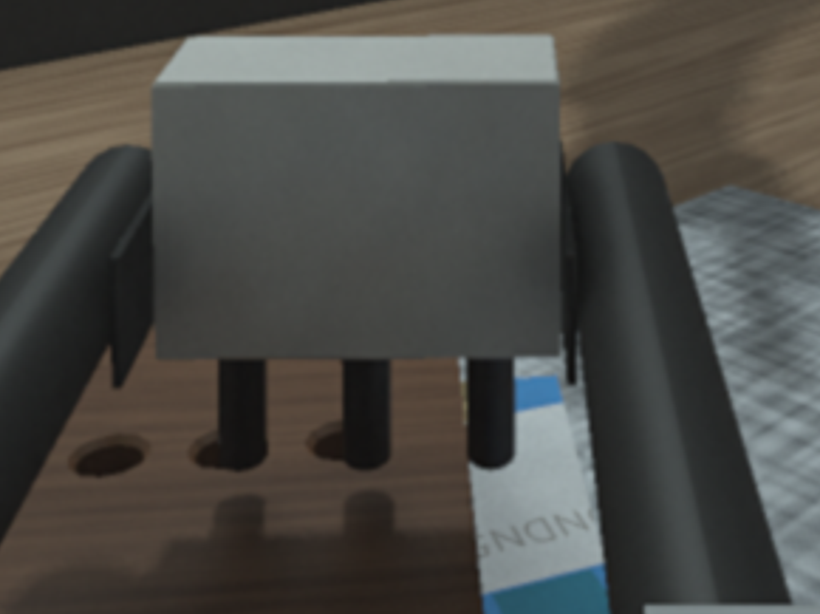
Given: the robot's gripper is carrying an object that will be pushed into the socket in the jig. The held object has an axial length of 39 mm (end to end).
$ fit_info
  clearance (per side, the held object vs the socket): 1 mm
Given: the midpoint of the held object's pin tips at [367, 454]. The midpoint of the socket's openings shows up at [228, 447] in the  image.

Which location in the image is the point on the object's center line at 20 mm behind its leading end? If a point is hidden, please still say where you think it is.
[365, 251]

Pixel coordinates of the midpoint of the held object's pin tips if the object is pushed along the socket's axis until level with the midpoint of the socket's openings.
[367, 490]

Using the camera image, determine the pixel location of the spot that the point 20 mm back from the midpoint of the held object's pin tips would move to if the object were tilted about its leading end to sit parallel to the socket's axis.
[364, 240]

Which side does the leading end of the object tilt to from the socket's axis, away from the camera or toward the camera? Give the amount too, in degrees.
7° away

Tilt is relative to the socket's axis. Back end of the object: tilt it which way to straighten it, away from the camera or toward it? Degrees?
Away from the camera, 7°

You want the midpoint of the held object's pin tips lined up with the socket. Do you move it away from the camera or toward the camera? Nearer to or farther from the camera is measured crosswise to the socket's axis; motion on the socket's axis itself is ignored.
away

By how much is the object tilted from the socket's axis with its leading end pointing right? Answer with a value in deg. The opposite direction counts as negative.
0

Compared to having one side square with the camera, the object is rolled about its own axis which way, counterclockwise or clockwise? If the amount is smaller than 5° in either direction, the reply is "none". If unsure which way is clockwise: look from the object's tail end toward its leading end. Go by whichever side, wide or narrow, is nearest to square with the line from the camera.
clockwise

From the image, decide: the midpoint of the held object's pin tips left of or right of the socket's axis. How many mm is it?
13.7 mm right

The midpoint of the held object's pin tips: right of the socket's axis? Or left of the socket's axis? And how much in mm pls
13.7 mm right

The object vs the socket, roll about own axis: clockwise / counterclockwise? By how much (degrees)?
5° clockwise

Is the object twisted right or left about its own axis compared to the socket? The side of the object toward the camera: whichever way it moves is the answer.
left
